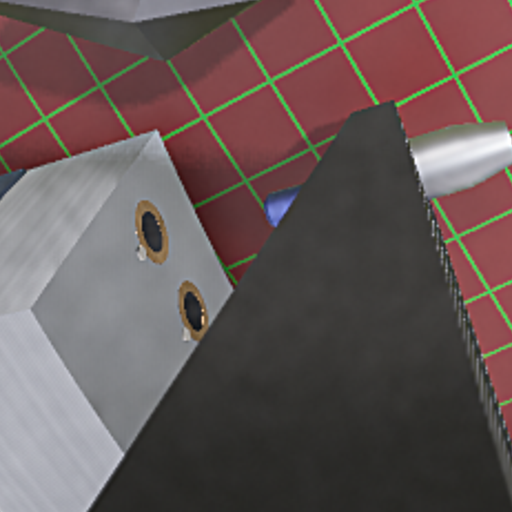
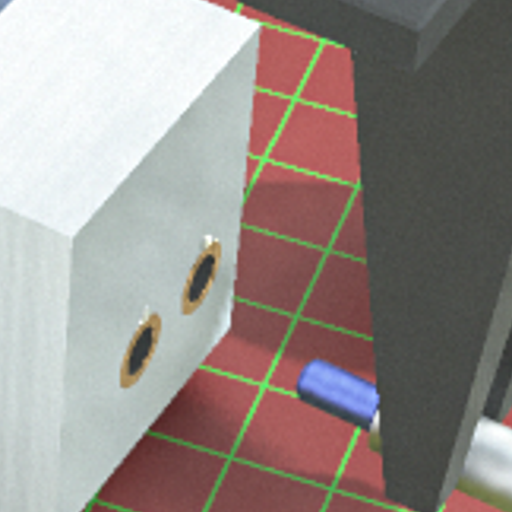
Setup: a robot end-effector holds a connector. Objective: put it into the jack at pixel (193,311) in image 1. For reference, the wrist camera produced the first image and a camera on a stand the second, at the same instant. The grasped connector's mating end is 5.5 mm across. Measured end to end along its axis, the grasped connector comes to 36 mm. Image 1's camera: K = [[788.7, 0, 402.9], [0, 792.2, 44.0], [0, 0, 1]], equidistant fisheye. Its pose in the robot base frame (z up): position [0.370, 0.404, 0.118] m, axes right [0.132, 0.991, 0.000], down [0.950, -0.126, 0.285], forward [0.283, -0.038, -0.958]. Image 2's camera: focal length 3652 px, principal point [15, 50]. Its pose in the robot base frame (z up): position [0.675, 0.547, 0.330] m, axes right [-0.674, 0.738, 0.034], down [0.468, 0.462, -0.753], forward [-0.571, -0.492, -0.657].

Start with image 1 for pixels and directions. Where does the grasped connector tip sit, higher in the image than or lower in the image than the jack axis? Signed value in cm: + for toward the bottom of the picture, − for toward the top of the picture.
-1.15
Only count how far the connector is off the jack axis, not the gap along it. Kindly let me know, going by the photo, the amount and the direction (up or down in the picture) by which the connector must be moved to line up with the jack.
Down, 11.5 mm
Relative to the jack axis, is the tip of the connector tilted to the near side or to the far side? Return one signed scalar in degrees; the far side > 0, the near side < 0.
0
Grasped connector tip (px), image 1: [269, 212]
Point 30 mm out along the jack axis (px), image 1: [380, 264]
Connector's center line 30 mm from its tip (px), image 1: [468, 154]
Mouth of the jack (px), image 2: [140, 350]
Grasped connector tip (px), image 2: [303, 376]
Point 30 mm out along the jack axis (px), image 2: [366, 455]
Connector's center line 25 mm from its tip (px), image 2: [493, 463]
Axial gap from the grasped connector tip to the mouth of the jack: 1.65 cm
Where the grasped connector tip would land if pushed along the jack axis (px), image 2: [183, 321]
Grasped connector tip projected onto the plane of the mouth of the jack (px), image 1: [170, 239]
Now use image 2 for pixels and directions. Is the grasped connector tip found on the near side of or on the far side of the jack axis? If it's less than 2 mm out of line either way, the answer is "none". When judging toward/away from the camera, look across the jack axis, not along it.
Far side
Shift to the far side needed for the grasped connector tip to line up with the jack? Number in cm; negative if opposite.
-1.03
